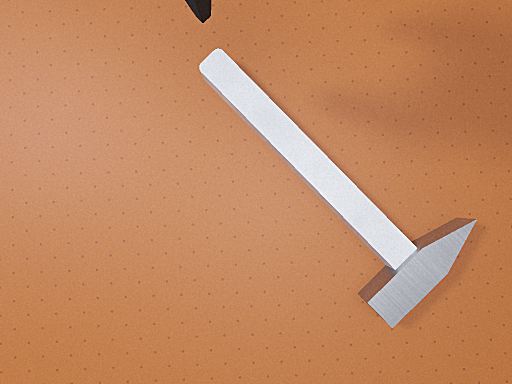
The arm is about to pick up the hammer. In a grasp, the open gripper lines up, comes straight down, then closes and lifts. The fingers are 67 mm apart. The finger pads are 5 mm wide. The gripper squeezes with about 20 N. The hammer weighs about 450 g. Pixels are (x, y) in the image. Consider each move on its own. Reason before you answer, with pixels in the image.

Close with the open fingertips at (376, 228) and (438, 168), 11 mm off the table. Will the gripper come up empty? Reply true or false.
Way in: a finger hits the hammer at (378, 227).
Answer: true

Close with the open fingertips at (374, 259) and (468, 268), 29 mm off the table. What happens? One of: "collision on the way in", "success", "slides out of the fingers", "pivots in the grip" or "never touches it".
Way in: clear.
Between the pads: nothing. They close 4 mm short of it.
Answer: never touches it
